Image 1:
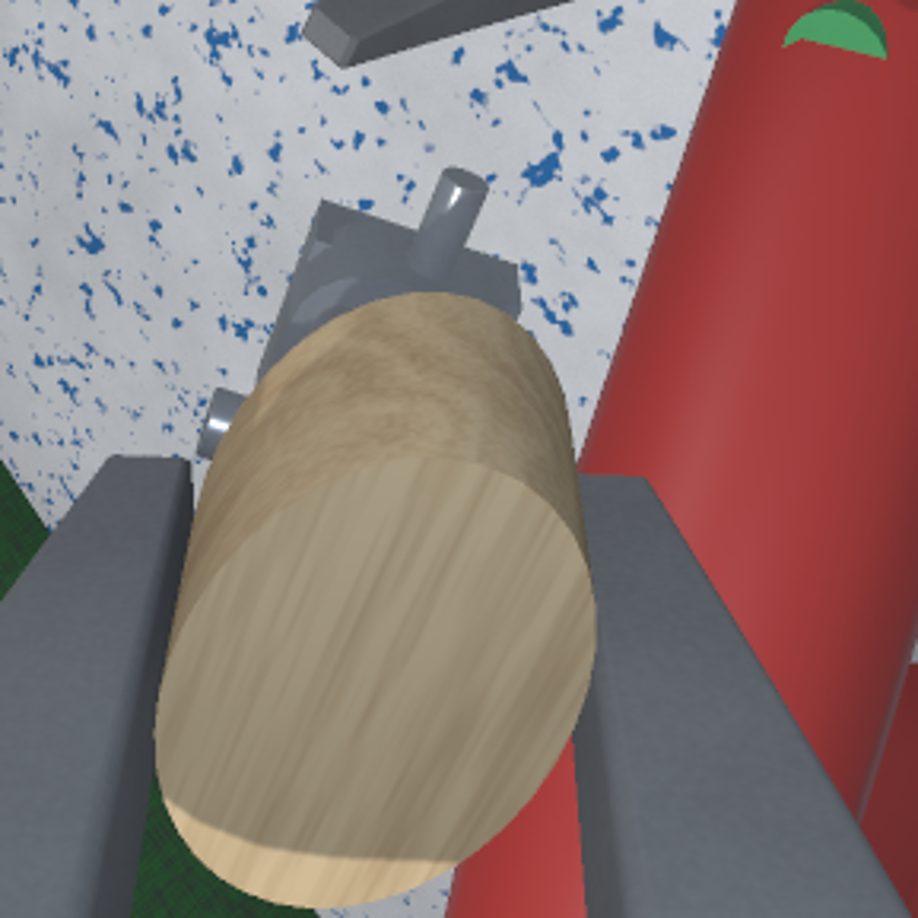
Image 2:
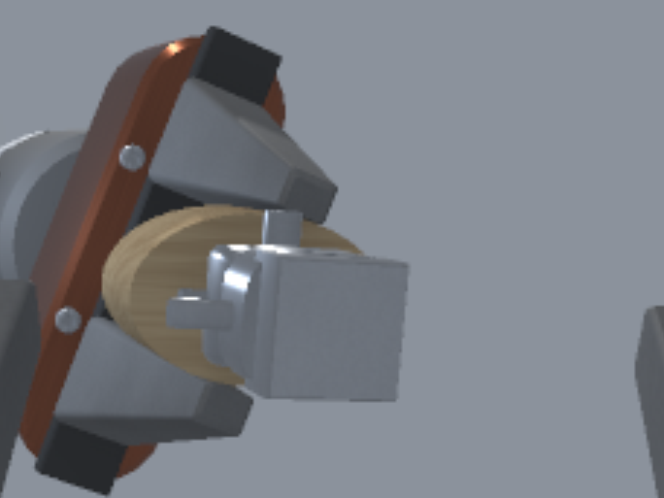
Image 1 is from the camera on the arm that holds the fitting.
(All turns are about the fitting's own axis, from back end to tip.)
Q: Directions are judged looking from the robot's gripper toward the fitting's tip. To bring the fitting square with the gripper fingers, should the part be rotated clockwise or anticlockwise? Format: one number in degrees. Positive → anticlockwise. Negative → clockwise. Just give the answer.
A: 17.8
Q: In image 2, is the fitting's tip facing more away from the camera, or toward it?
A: Toward
